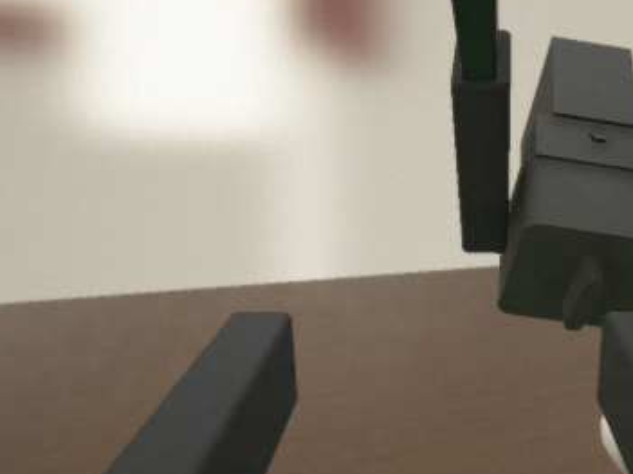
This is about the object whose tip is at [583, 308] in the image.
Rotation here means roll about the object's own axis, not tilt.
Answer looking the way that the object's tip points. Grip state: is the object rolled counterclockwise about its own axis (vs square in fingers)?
Yes
